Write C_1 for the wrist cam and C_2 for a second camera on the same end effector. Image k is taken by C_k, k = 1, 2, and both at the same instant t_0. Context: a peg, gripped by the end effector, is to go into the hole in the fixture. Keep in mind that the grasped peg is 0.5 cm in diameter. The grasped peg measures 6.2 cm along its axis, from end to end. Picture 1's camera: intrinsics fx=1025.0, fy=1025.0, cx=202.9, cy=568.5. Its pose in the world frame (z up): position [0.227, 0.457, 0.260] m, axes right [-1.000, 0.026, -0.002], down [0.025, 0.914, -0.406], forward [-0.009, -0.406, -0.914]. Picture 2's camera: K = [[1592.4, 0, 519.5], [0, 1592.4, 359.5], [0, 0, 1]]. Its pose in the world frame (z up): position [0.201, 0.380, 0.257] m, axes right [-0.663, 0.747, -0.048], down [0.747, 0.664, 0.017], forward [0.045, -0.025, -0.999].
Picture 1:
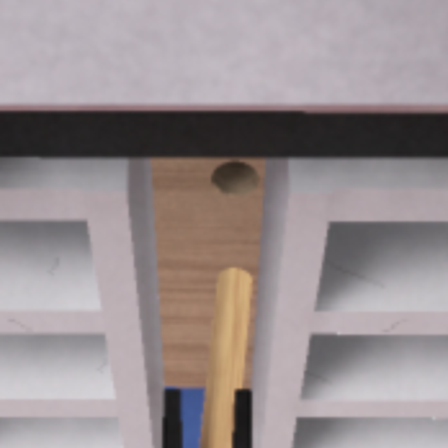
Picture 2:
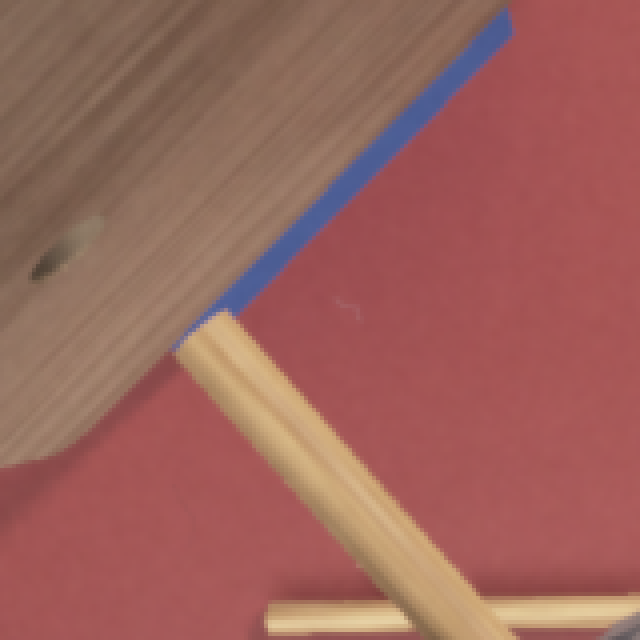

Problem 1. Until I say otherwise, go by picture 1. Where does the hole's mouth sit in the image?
x=235, y=179
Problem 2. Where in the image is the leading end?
x=234, y=279
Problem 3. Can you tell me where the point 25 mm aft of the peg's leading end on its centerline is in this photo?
x=219, y=428
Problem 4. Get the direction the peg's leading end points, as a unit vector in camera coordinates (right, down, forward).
[0.09, -0.91, 0.40]
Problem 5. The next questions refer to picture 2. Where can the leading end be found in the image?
x=201, y=333
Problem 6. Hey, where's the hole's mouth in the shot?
x=68, y=249
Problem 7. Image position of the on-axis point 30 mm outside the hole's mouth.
x=389, y=574
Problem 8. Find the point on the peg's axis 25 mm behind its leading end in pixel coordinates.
x=429, y=592
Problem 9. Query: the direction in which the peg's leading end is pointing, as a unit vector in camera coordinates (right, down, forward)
[-0.66, -0.75, 0.02]
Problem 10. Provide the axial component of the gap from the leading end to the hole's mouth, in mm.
8.2 mm
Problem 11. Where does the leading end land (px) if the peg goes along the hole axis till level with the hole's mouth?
x=121, y=253
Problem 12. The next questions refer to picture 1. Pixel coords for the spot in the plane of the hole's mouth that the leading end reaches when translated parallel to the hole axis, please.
x=235, y=235
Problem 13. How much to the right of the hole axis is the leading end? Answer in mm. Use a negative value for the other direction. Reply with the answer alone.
0.3
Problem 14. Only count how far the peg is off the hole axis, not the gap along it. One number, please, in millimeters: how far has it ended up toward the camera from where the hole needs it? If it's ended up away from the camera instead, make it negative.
-10.9 mm
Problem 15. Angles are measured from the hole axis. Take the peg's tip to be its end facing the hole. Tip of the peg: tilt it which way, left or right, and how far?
3° to the left
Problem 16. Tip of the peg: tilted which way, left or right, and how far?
3° to the right
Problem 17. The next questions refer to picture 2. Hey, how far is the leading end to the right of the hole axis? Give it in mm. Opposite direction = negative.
2.4
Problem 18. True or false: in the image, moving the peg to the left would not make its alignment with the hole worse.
True
